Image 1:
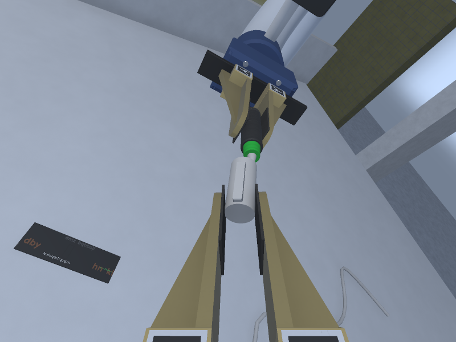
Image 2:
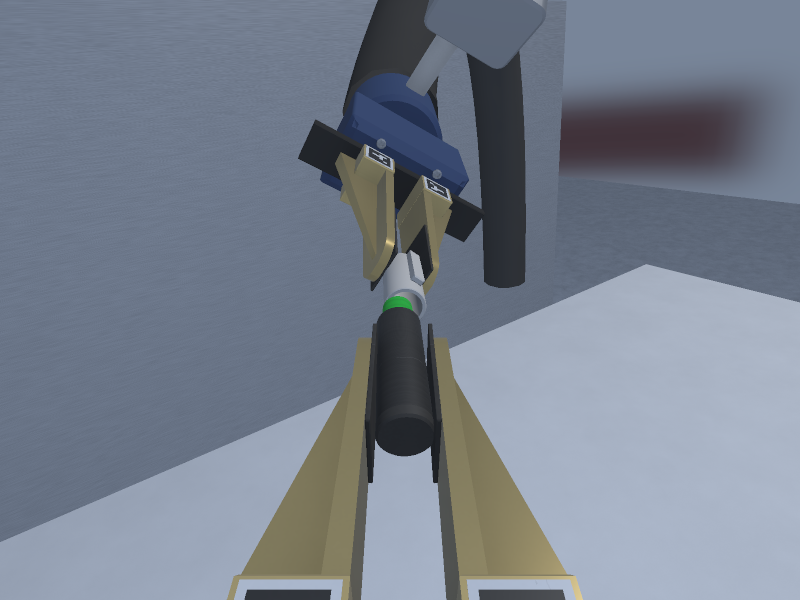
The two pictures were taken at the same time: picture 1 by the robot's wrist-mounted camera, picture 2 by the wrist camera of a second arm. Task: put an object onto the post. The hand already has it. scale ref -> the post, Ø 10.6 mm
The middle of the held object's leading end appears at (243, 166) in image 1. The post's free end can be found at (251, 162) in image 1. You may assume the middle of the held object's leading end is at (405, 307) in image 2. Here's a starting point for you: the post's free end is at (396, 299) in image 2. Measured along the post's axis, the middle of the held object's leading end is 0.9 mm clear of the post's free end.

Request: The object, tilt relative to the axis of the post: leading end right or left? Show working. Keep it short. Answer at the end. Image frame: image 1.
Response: Leading end at (243, 166)
30 mm back along its center line: (240, 207)
If it were straight, that would be at (243, 203)
The difference has a component of 3.0 px left
At about 2.09 px/mm, that's 3.0 / 2.09 = 1.4 mm
Its tail end leans asin(1.4 / 30) = 3° that way, so its leading end points right
=> Right
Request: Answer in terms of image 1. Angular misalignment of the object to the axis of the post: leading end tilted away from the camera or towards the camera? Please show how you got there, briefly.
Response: Leading end at (243, 166)
30 mm back along its center line: (240, 207)
If it were straight, that would be at (243, 203)
The difference has a component of 4.3 px away from the camera
At about 1.52 px/mm, that's 4.3 / 1.52 = 2.8 mm
Its tail end leans asin(2.8 / 30) = 5° that way, so its leading end points towards the camera
=> Towards
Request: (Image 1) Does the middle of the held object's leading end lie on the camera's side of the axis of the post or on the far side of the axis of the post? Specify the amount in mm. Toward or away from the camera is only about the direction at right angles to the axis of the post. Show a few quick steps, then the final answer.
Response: Image 1: leading end at (243, 166), post at (251, 162)
Image 2: leading end at (405, 307), post at (396, 299)
Let g be the gap along the axis, d the offset away from image 1's camera, and s the offset to the right in image 1
s ≈ -4.5 mm
In image 1 it looks 2.1 mm out along the axis: 0.57 g + 0.82 d + 0.02 s = 2.1
In image 2 it looks -3.1 mm out along the axis: 0.52 g - 0.72 d + 0.46 s = -3.1
Solving: g = 0.9 mm, d = 2.1 mm
=> Far side, 2.1 mm
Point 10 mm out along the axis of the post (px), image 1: (252, 173)
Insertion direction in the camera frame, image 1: [0.06, -0.60, 0.80]
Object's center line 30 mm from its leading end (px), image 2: (401, 273)
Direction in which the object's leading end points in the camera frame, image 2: [0.04, 0.43, -0.90]
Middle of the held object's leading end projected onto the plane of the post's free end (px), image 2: (405, 308)
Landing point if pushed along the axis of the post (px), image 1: (243, 165)
